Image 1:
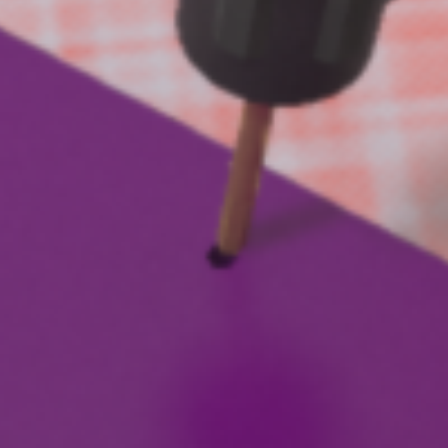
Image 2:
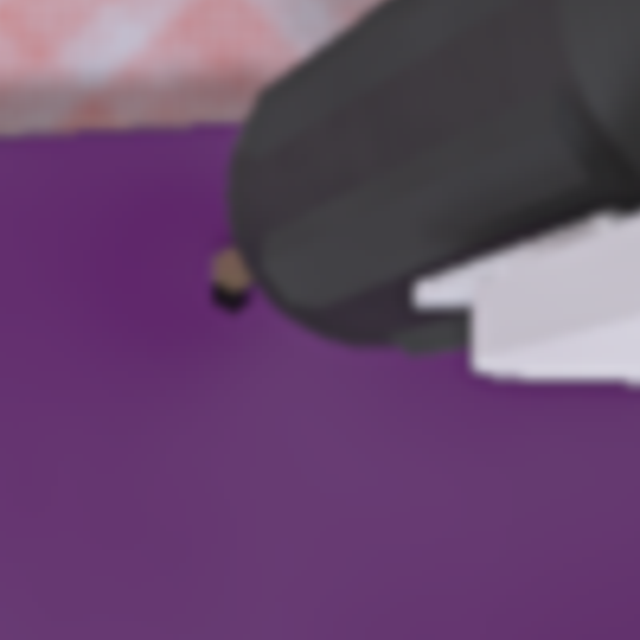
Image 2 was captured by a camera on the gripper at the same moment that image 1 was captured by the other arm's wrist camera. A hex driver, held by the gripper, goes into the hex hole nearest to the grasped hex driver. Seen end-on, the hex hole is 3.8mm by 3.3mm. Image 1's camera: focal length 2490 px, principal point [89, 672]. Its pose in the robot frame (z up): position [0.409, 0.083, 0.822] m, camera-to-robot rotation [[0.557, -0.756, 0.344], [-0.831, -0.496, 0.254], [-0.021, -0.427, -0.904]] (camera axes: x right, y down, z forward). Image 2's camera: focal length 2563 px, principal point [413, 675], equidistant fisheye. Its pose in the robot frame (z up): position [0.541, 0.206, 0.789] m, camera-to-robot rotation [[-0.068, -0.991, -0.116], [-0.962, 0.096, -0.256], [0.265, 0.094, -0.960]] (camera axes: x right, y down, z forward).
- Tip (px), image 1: [230, 244]
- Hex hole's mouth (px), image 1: [222, 256]
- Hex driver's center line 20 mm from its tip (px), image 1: [254, 130]
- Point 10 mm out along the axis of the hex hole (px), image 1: [224, 202]
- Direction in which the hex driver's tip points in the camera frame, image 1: [-0.07, 0.44, 0.89]
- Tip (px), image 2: [231, 269]
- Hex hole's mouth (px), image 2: [232, 292]
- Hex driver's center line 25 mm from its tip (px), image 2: [323, 223]
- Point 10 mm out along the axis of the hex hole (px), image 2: [258, 285]
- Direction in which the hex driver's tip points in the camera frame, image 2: [-0.32, -0.02, 0.95]
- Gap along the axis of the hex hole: 0 mm
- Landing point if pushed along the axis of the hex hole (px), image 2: [231, 269]
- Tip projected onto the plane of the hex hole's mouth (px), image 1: [230, 245]
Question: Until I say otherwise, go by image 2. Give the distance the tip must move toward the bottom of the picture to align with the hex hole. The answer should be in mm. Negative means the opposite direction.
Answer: 2
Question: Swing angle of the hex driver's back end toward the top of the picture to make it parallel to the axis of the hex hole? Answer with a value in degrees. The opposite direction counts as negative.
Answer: -4
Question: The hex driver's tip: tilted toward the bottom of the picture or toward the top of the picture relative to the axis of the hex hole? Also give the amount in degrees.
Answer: 4 deg down
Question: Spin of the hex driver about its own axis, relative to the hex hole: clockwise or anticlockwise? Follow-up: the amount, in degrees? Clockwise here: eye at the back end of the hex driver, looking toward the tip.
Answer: Hard to tell from this view: probably between 22 deg clockwise and 14 deg anticlockwise. A closer look or another angle would help.
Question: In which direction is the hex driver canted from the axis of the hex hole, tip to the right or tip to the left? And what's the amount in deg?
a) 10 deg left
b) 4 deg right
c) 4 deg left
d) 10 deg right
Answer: c
